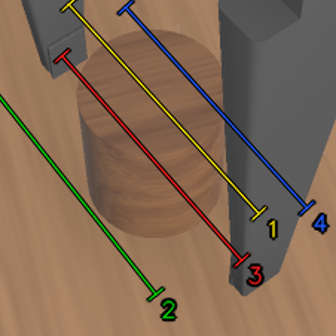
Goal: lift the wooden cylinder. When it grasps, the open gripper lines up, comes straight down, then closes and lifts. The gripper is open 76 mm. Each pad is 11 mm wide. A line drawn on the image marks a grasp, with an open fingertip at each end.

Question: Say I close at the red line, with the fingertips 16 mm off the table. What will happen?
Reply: It's held firmly, and lifts cleanly.
